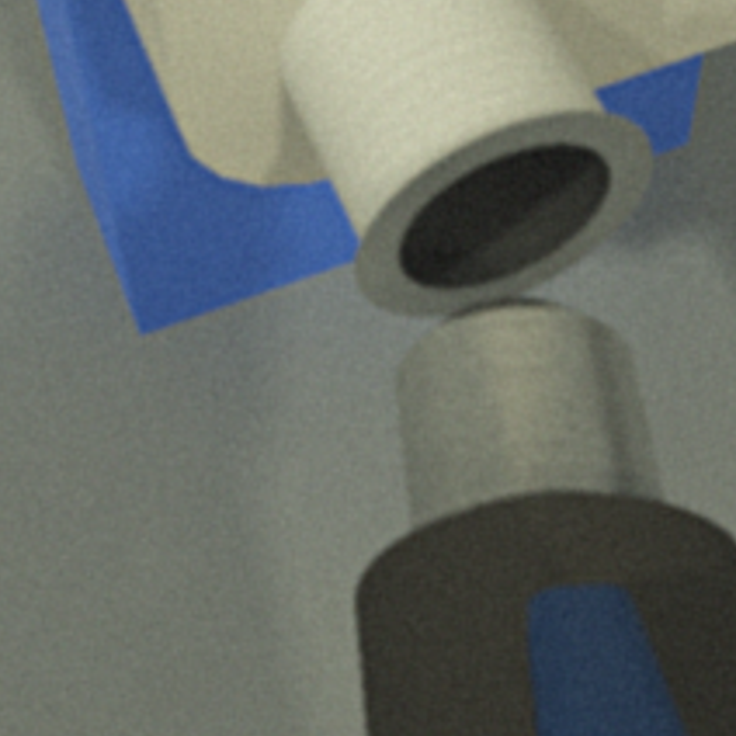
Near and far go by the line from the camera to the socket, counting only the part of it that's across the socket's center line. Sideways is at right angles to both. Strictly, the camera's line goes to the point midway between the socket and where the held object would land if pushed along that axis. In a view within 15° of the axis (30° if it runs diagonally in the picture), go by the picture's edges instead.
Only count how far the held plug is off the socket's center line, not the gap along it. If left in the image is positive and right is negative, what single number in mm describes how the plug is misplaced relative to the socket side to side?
+3 mm
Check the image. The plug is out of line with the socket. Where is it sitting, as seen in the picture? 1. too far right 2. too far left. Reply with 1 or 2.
2
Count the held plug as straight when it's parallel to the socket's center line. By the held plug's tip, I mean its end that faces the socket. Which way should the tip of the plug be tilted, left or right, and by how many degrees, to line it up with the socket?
Left, 16 degrees
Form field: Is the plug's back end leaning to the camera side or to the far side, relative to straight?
The back end leans 9° to the camera side.
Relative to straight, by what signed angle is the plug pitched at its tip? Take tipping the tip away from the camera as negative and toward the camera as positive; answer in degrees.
-9°
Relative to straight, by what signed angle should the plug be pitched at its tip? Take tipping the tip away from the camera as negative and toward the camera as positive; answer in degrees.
+9°
